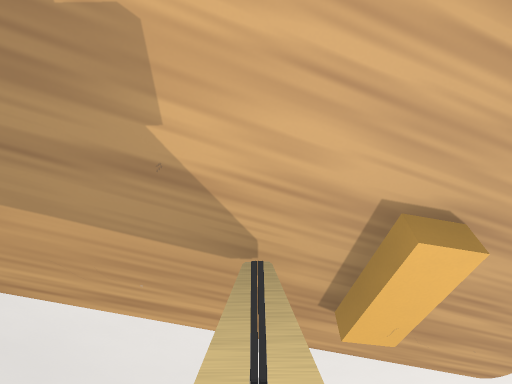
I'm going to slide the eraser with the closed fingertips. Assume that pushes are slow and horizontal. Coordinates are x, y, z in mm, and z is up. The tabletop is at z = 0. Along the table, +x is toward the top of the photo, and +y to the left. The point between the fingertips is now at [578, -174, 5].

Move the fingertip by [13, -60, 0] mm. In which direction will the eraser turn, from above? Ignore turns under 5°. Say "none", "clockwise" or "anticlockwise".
clockwise

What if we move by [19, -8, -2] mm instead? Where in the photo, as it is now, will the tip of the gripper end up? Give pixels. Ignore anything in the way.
[285, 220]

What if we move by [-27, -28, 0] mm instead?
[334, 315]
